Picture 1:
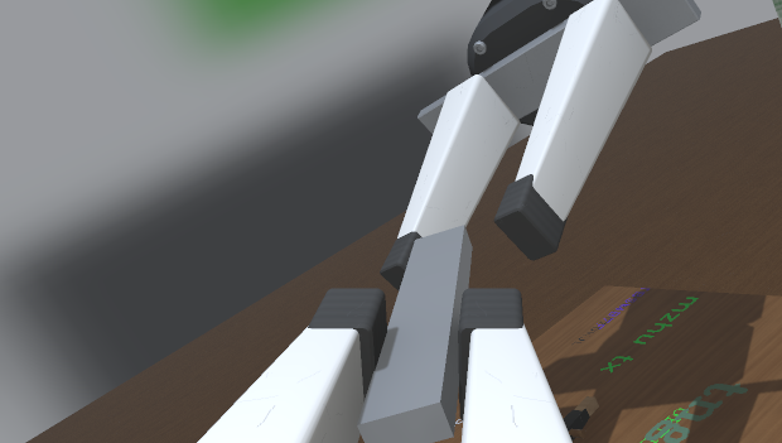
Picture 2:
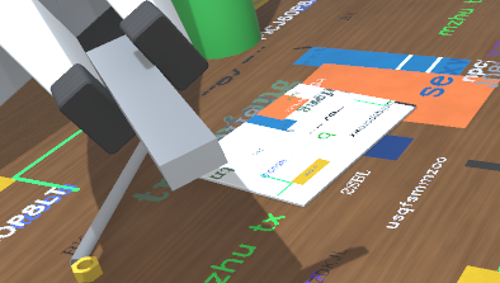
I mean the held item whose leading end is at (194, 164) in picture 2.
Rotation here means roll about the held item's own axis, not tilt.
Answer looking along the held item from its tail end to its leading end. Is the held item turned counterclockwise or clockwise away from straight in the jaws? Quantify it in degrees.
Counterclockwise, 18°
